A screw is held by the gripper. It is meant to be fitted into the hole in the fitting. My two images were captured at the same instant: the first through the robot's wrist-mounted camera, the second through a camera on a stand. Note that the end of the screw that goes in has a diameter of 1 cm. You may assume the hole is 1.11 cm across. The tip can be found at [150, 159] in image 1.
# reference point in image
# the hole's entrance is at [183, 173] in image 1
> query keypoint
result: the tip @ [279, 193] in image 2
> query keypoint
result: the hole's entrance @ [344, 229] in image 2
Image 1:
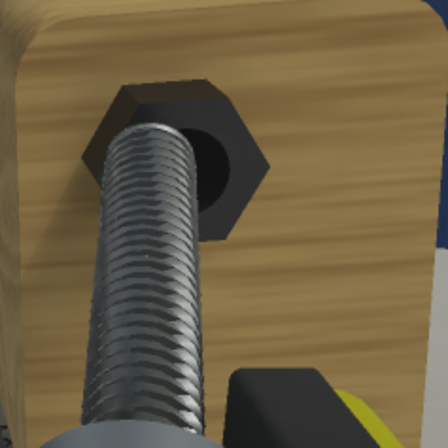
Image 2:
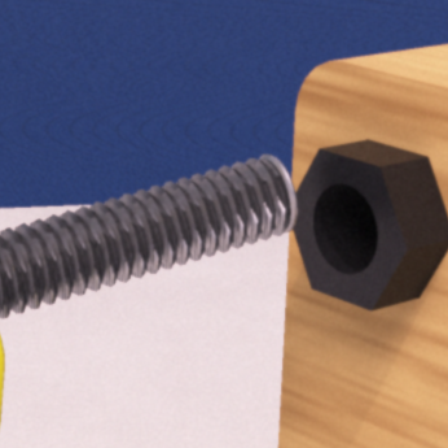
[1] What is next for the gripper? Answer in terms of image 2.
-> Swing the screw's rear end 4° up in the image and 18° towards the camera, pivoting on its tip. Shift the screw 5.9 mm down in the image and 3.5 mm towards the camera. Then push it straight in.

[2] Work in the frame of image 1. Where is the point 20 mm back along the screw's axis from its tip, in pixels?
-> [147, 256]

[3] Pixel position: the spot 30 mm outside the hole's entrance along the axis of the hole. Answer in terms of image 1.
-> [272, 274]

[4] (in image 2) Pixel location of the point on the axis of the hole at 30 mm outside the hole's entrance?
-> [154, 272]

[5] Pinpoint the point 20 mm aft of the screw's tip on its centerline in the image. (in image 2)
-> [128, 237]

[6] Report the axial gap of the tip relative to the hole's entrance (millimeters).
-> 6.0

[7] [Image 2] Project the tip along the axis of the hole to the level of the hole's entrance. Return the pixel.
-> [315, 185]

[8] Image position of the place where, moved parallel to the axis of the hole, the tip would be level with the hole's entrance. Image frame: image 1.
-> [136, 143]

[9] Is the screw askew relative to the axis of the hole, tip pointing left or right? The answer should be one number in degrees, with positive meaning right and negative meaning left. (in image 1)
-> 14

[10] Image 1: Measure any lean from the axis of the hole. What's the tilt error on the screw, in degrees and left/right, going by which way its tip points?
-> 14° right

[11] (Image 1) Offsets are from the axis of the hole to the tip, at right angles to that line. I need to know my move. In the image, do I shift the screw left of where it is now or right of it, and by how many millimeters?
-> Right of it, 5.8 mm
